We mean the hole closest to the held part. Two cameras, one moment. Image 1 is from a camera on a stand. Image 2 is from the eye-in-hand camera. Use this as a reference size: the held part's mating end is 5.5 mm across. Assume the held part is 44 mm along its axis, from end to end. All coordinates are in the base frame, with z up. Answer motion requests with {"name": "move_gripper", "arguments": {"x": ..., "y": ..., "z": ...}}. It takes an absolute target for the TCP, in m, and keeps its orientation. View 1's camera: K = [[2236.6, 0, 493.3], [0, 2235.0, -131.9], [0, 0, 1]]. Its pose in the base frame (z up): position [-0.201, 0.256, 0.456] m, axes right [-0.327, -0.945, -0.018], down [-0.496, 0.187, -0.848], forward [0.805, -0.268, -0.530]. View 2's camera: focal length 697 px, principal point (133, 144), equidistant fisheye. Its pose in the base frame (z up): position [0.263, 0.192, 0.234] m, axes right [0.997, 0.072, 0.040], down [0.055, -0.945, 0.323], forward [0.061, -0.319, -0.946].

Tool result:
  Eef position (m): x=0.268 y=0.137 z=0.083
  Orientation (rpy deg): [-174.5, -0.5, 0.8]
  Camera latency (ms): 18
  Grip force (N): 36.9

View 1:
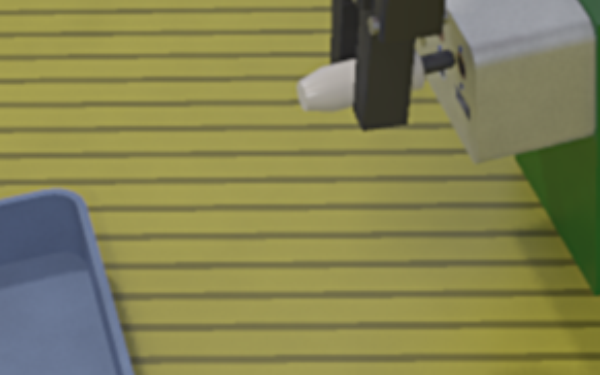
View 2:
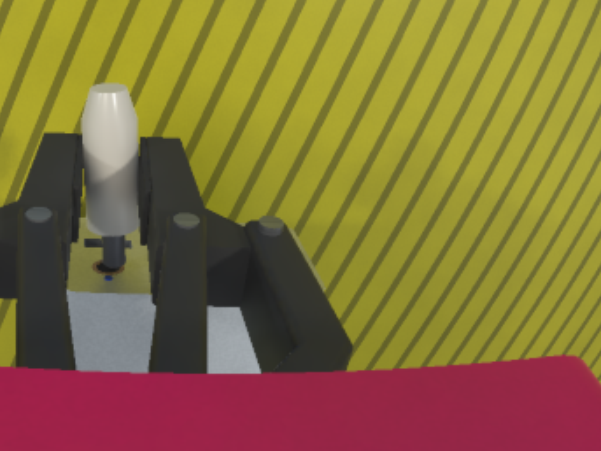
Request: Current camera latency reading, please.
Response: 18 ms

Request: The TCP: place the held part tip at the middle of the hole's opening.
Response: {"name": "move_gripper", "arguments": {"x": 0.267, "y": 0.135, "z": 0.081}}
